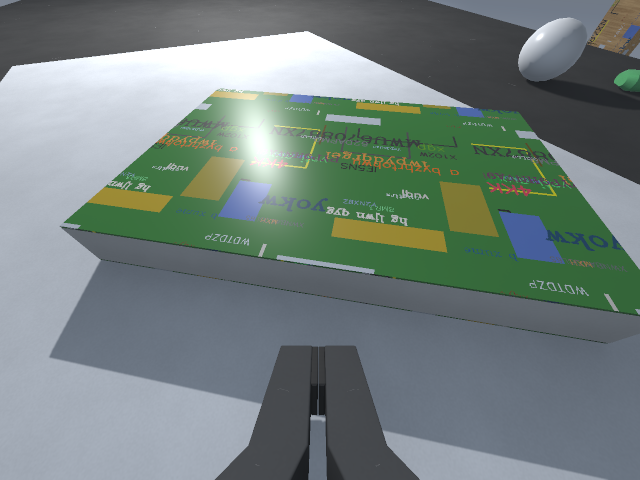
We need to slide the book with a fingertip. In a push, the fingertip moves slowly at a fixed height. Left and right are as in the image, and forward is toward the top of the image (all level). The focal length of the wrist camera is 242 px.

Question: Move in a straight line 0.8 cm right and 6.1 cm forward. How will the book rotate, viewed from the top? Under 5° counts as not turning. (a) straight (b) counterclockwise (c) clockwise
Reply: a

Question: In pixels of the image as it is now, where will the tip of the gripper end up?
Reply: (335, 221)
